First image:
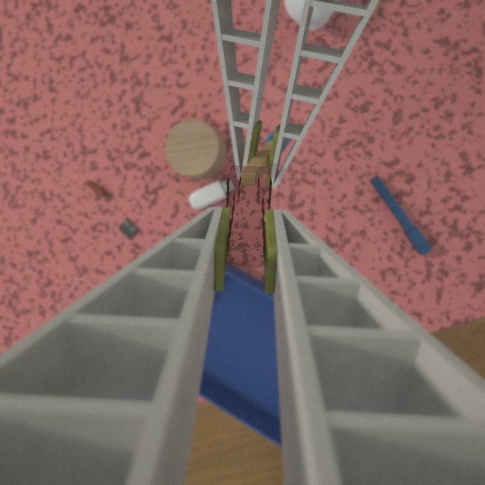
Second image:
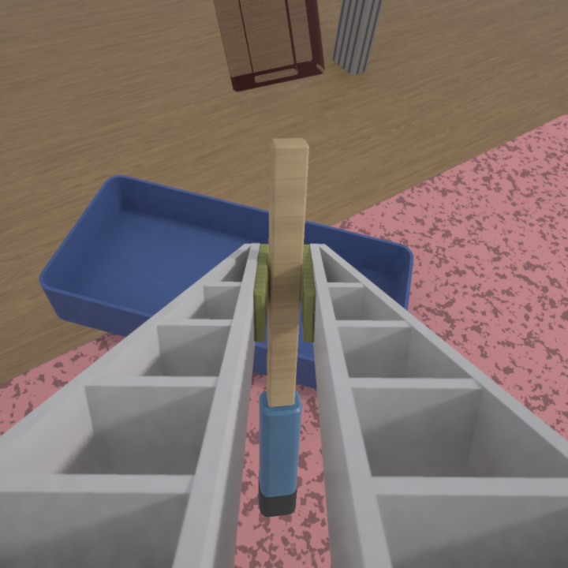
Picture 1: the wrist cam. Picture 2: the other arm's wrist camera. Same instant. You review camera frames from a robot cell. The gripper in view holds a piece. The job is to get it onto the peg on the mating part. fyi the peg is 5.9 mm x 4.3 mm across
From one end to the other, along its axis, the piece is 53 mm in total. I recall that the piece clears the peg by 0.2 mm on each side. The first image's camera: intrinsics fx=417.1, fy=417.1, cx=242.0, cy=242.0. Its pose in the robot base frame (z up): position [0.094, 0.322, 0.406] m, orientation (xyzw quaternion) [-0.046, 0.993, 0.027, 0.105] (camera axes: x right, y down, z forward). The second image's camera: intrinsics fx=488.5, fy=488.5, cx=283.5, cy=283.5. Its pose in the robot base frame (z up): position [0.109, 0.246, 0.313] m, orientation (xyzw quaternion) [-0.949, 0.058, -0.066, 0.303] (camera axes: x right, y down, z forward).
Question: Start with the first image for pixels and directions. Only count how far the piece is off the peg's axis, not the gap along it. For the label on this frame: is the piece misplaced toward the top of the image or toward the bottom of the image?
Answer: Top

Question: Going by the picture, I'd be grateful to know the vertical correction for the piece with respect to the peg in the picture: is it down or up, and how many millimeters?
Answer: Down, 2 mm

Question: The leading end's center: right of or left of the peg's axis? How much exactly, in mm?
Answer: 3 mm right

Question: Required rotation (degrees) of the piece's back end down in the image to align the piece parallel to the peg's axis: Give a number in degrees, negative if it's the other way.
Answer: -0.1

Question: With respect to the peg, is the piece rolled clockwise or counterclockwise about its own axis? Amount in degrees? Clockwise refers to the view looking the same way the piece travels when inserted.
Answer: 1.5° clockwise
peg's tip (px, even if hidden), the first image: [247, 179]
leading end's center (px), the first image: [249, 183]
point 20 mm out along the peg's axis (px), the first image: [233, 196]
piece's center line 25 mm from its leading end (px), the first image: [248, 210]
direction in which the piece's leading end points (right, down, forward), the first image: [0.03, -0.42, 0.91]
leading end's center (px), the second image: [275, 75]
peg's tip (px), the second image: [289, 141]
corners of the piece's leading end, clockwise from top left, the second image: [230, 77], [311, 59], [326, 73], [233, 93]
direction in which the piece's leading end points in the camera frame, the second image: [0.17, 0.81, 0.56]
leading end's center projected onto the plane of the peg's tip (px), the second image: [274, 144]
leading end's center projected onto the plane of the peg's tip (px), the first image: [255, 175]
